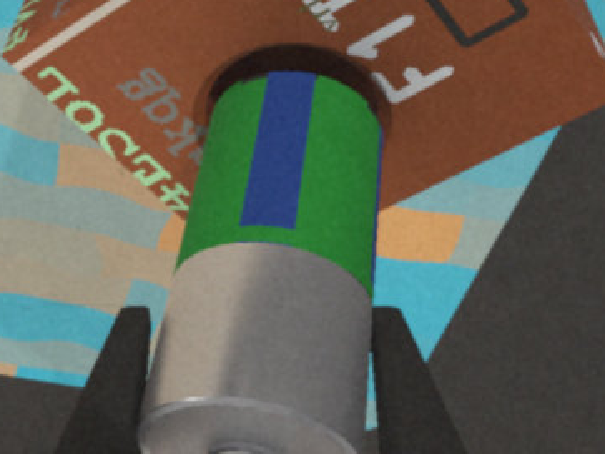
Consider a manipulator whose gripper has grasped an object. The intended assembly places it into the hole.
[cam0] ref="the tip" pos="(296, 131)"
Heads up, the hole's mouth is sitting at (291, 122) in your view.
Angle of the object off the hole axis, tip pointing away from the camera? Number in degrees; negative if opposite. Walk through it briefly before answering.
Tip at (296, 131)
30 mm back along its center line: (270, 304)
If it were straight, that would be at (296, 290)
The difference has a component of 16.3 px farther from the camera
At about 5.13 px/mm, that's 16.3 / 5.13 = 3.2 mm
Its back end leans asin(3.2 / 30) = 6° that way, so its tip points closer to the camera
Answer: -6
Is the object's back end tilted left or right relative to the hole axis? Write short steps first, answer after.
Tip at (296, 131)
30 mm back along its center line: (270, 304)
If it were straight, that would be at (296, 290)
The difference has a component of 25.7 px left
At about 7.9 px/mm, that's 25.7 / 7.9 = 3.3 mm
Its back end leans asin(3.3 / 30) = 6° that way, so its tip points right
Answer: left
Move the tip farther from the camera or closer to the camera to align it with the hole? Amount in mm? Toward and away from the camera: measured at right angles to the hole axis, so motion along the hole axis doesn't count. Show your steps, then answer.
Tip at (296, 131), hole at (291, 122)
Gap along the axis ≈ 3.7 mm
Pushed straight in, it lands at (296, 115)
Its miss has a component of 7.0 px closer to the camera
Scale that way ≈ 4.93 px/mm
Offset = 7.0 / 4.93 = 1.4 mm
Answer: farther, 1.4 mm
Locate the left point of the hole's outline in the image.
(205, 122)
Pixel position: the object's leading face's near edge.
(296, 69)
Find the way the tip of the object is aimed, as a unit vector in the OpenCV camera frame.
[0.14, -0.68, 0.72]
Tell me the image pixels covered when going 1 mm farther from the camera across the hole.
4.9
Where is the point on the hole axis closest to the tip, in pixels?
(291, 138)
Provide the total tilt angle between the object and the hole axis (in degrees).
9°
